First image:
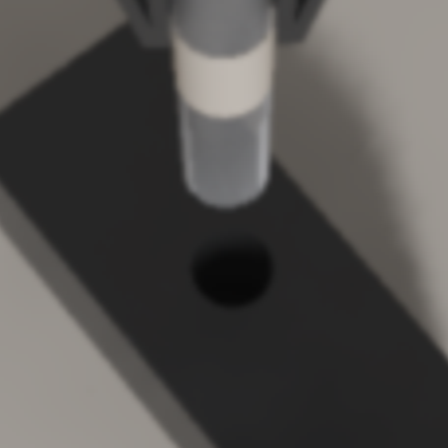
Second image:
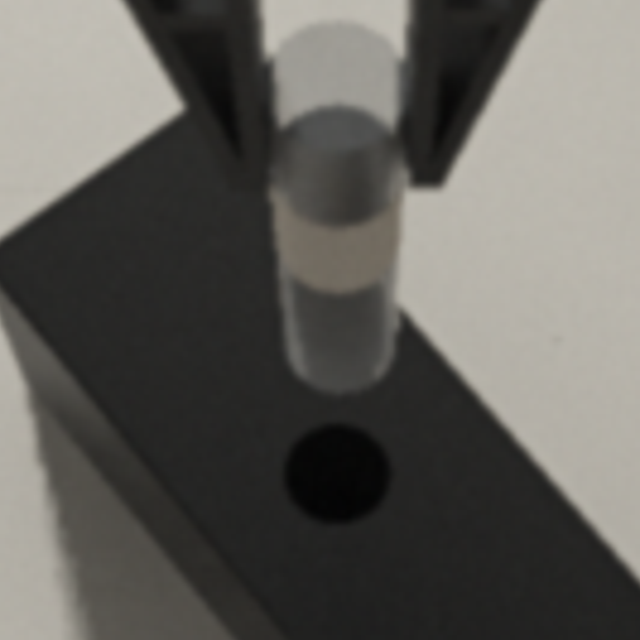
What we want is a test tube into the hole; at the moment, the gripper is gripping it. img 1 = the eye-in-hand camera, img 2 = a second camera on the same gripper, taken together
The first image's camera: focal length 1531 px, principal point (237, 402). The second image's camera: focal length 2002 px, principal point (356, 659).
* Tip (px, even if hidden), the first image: (226, 171)
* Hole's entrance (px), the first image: (232, 268)
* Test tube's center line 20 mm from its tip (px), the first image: (224, 95)
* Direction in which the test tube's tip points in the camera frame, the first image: [0.00, 0.29, 0.96]
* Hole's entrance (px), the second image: (337, 473)
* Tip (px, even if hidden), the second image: (340, 345)
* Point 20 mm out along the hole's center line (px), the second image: (335, 407)
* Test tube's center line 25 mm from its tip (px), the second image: (338, 234)
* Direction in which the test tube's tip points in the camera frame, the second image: [0.00, 0.23, 0.97]
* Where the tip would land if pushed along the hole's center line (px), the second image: (343, 474)
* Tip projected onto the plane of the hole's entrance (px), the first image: (228, 268)
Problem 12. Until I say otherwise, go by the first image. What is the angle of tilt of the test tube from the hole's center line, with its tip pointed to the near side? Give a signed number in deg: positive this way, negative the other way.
2
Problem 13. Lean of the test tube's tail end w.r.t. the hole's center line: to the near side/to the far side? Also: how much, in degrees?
2 degrees to the far side
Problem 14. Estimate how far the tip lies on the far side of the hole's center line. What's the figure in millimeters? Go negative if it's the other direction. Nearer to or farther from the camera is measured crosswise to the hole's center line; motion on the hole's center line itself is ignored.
0
